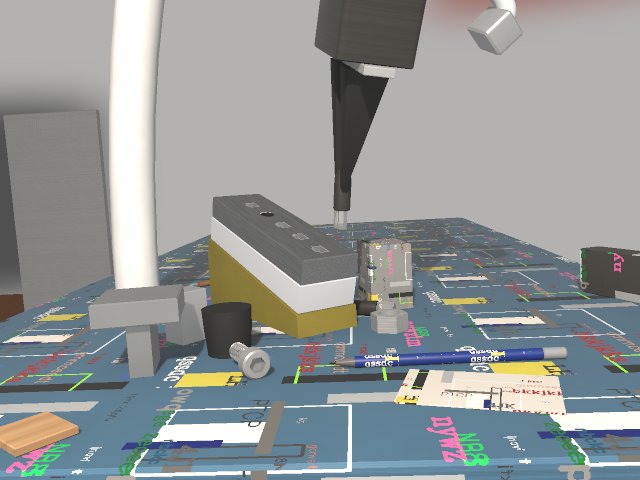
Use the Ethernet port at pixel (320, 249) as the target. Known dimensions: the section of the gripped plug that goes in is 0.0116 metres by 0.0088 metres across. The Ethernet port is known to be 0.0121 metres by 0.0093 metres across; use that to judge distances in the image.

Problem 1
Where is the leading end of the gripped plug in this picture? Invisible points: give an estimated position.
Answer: x=340, y=227

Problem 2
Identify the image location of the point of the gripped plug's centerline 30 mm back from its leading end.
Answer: x=342, y=190

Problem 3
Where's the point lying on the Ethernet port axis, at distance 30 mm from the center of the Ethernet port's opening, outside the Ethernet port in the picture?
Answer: x=323, y=212

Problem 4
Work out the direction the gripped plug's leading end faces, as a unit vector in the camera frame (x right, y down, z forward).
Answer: [-0.03, 0.97, 0.26]

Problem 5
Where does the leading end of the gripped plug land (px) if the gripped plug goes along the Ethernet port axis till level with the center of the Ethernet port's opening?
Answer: x=338, y=246

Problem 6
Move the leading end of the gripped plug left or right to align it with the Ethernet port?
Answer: left

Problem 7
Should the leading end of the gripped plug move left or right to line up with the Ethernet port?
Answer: left

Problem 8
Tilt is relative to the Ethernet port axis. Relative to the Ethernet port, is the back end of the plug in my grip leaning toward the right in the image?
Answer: No

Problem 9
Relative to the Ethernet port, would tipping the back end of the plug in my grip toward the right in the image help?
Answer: Yes

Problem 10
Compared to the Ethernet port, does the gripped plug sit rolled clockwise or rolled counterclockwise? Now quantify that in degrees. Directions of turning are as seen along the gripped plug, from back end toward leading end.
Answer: Can't tell exactly from this view: probably between 30.0° clockwise and 3.0° counterclockwise. A closer look or another angle would help.

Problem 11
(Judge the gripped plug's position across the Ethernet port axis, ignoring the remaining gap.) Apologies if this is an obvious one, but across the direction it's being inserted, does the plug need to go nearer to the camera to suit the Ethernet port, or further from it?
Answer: nearer

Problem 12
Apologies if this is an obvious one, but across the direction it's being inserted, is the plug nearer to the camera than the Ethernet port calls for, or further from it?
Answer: further
